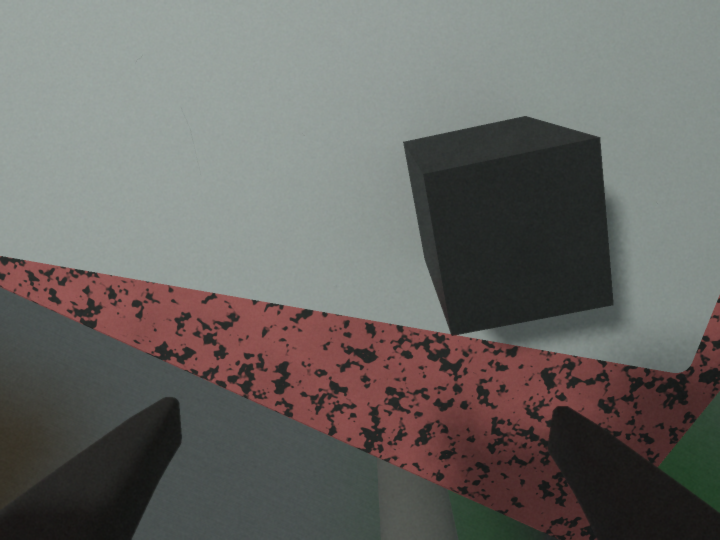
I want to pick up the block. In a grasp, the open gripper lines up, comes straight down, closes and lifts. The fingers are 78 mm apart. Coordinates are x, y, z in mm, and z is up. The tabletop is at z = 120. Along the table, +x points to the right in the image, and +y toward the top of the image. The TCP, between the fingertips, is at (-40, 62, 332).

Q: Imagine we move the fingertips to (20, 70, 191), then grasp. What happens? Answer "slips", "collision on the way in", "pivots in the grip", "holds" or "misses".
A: holds

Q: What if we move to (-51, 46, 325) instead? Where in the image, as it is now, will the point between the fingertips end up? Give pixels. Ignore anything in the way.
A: (315, 468)

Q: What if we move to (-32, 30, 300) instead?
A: (393, 462)

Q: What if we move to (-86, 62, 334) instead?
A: (142, 430)

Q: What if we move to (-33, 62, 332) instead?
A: (396, 424)
